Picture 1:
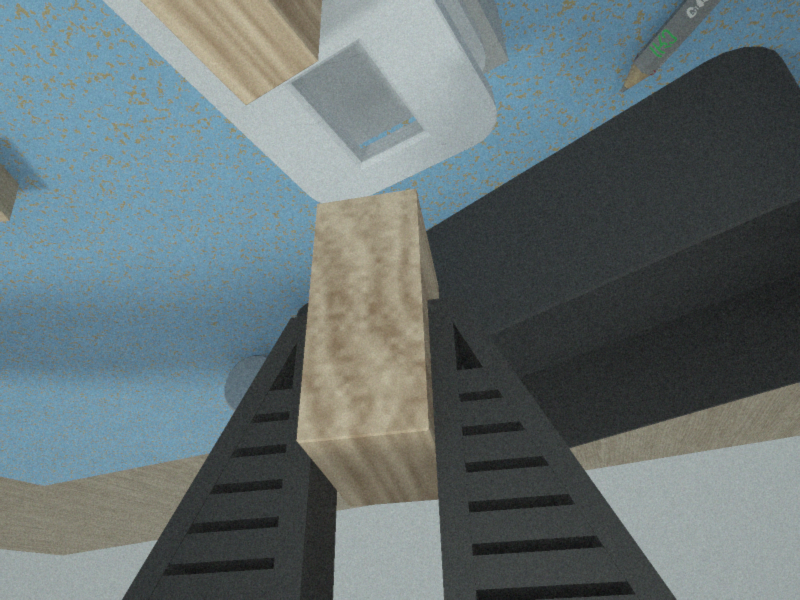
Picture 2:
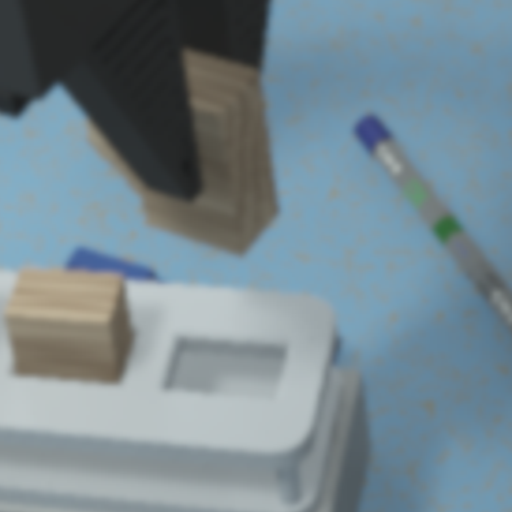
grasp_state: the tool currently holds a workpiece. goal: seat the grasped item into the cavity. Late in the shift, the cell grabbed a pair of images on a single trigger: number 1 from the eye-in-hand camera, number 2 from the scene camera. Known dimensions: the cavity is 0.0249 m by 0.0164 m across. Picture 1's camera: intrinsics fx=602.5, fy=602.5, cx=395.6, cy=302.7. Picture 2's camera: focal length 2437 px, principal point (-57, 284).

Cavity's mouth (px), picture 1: (360, 111)
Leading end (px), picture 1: (382, 246)
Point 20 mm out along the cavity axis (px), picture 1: (360, 179)
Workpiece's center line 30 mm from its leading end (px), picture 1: (383, 411)
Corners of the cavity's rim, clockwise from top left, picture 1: (290, 86), (358, 44), (424, 133), (361, 165)
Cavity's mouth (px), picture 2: (226, 364)
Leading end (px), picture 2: (213, 220)
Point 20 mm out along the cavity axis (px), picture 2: (218, 300)
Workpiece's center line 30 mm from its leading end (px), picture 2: (195, 111)
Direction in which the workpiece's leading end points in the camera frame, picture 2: [0.20, 0.72, 0.67]
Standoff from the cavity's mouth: 39.0 mm
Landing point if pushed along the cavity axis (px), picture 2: (228, 348)
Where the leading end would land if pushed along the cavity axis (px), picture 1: (378, 98)
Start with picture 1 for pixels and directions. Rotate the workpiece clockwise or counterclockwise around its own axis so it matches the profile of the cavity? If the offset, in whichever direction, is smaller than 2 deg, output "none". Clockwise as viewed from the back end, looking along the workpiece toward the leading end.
Counterclockwise
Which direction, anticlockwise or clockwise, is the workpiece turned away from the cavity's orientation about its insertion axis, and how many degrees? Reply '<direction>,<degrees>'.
clockwise,21
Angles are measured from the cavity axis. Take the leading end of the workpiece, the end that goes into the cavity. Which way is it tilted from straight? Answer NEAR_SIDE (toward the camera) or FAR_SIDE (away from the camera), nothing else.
FAR_SIDE
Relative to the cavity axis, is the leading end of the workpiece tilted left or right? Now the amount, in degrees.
Right, 1 deg
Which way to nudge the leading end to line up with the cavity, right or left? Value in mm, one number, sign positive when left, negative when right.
3.7
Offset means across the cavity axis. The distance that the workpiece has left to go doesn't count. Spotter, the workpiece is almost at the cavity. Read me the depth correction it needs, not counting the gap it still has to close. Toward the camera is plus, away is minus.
-3.0 mm
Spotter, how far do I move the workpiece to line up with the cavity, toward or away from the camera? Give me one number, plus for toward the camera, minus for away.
-3.0 mm
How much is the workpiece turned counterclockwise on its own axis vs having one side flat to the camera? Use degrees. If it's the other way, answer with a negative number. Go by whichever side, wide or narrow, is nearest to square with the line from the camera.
12
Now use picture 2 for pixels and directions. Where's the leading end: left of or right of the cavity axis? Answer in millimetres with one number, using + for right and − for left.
0.8
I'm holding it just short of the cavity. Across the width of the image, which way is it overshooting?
To the right.
